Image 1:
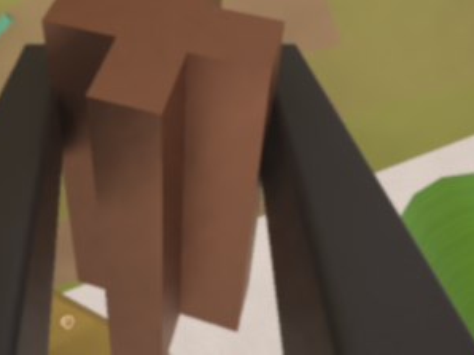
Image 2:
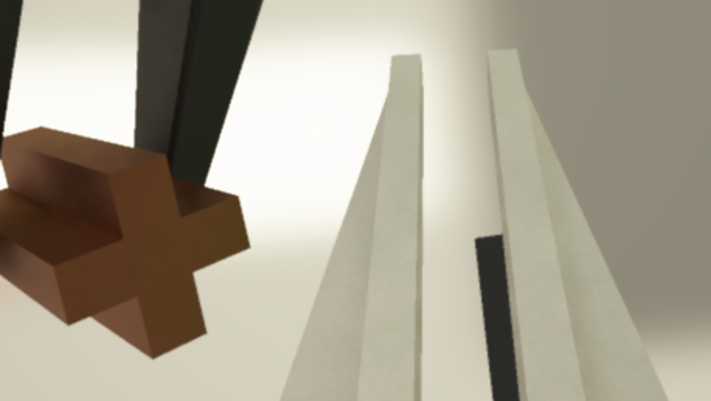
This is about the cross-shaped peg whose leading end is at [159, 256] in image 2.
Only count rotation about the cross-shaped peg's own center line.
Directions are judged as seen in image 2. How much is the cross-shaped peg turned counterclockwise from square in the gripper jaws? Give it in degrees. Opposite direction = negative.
18.9
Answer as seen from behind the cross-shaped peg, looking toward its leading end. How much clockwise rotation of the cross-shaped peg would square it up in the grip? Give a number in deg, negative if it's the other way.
-18.9
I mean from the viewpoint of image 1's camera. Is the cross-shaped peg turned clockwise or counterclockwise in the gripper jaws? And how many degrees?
clockwise, 18.9°
